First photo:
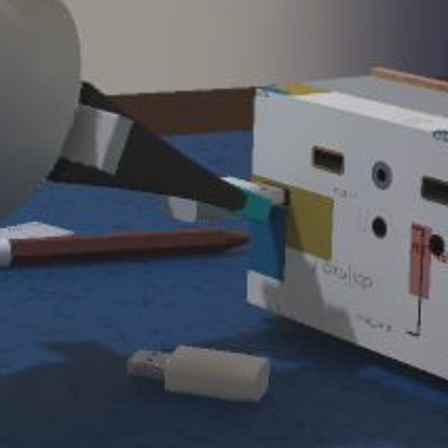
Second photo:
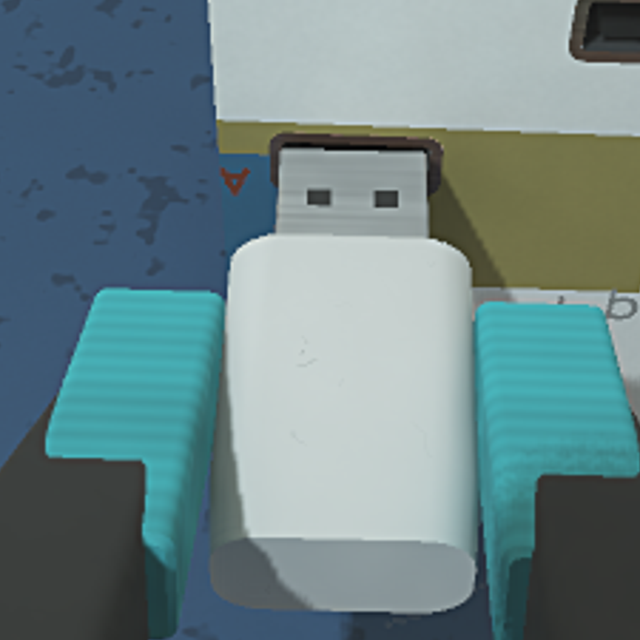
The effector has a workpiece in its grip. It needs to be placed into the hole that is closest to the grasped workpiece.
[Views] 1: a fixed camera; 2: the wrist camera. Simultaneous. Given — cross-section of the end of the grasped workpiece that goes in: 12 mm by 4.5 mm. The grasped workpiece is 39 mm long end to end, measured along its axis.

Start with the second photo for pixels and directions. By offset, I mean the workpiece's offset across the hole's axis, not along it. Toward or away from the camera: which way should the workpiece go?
Away from the camera
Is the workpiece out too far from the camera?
No
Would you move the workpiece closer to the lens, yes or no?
No
